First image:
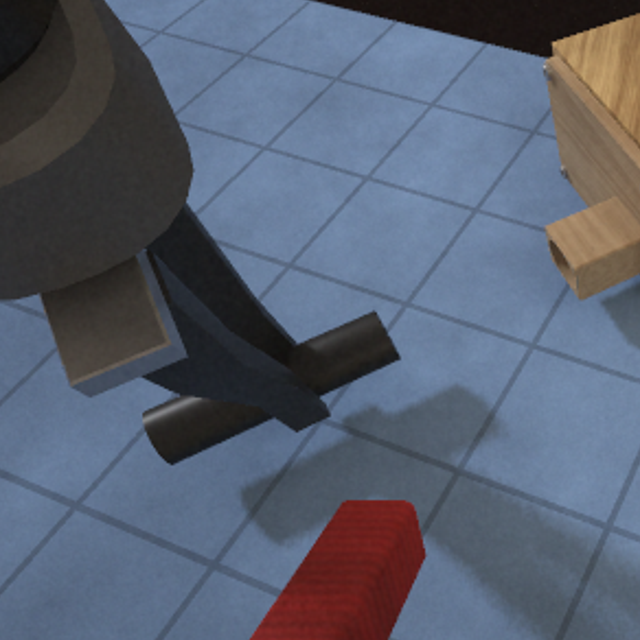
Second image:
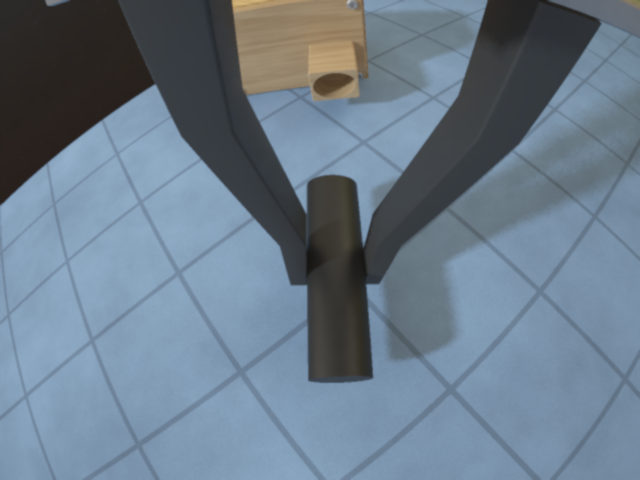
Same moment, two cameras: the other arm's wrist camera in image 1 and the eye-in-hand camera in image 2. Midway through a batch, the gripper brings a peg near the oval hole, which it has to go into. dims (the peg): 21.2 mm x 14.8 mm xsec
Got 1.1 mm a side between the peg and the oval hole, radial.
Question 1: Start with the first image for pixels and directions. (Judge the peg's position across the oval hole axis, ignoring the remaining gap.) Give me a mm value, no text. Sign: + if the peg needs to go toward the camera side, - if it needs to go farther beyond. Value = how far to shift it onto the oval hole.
3.2

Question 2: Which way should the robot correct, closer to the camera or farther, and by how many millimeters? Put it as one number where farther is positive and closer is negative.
-3.2 mm

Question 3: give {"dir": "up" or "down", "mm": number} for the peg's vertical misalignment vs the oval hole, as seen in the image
{"dir": "up", "mm": 2.1}

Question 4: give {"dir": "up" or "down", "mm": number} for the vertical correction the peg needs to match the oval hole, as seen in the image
{"dir": "down", "mm": 2.1}

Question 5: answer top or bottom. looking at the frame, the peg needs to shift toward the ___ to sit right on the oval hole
bottom
